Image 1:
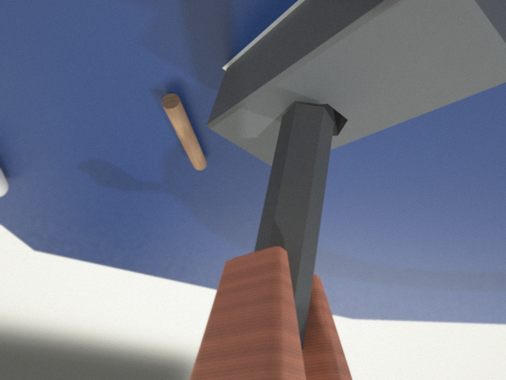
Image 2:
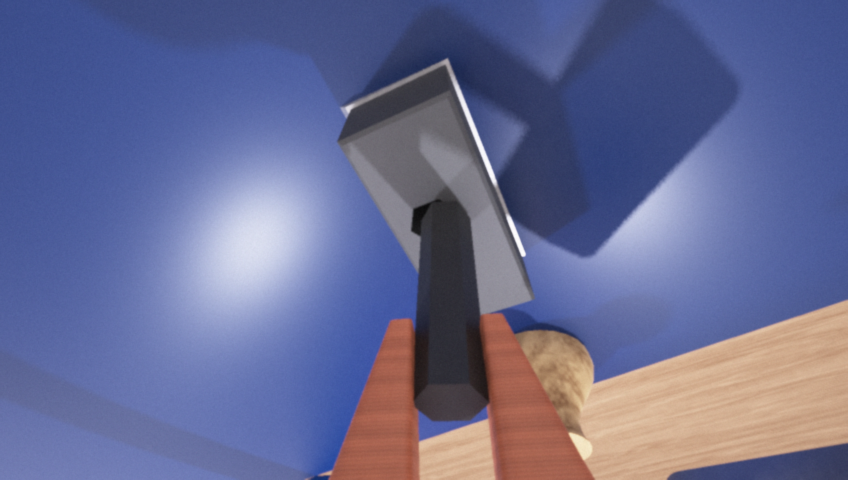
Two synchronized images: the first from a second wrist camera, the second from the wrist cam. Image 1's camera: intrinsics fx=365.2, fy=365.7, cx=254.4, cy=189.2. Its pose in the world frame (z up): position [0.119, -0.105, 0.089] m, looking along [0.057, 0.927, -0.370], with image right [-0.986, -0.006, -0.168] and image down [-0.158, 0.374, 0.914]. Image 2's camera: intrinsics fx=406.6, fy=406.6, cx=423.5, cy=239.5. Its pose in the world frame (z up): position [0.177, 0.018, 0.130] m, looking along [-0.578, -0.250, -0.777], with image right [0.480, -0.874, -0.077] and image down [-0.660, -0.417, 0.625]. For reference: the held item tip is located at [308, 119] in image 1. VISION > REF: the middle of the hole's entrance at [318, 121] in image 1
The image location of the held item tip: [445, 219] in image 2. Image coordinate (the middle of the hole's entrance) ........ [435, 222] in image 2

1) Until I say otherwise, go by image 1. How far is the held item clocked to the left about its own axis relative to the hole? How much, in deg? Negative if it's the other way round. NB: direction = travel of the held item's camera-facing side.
-20
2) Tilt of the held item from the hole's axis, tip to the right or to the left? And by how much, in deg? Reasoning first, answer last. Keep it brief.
Tip at [308, 119]
30 mm back along its center line: [291, 216]
If it were straight, that would be at [287, 215]
The difference has a component of 4.2 px to the right
At about 4.0 px/mm, that's 4.2 / 4.0 = 1.0 mm
Its back end leans asin(1.0 / 30) = 2° that way, so its tip points to the left
Final answer: 2° left
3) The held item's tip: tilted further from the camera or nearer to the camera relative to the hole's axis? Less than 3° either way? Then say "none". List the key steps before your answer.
If it were straight, the held item would be seen about 53° from end-on
It's seen about 54° from end-on
Its back end leans 54 - 53 = 1° further from the camera, so its tip points nearer to the camera
Final answer: none
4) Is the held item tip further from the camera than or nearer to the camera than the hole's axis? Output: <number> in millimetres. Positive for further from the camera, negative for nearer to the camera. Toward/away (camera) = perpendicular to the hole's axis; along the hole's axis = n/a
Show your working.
Image 1: tip at [308, 119], hole at [318, 121]
Image 2: tip at [445, 219], hole at [435, 222]
Let g be the gap along the axis, d the offset away from image 1's camera, and s the offset to the right in image 1
s ≈ -3.1 mm
In image 1 it looks -0.1 mm out along the axis: 0.8 g + 0.6 d + 0.01 s = -0.1
In image 2 it looks 3.2 mm across the axis (right is positive): -0.87 d - 0.49 s = 3.2
Solving: g = 1.4 mm, d = -1.9 mm
Final answer: -1.9
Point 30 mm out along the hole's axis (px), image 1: [299, 215]
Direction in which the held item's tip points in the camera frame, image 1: [0.20, -0.89, 0.40]
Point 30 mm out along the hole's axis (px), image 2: [438, 289]
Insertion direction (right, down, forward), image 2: [0.00, -0.60, 0.80]
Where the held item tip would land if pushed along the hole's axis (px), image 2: [445, 216]
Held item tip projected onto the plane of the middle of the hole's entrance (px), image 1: [308, 115]
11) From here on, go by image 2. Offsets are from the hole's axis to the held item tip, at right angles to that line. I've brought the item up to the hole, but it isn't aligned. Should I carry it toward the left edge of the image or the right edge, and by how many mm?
The left edge, 3.2 mm
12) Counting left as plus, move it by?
3.2 mm
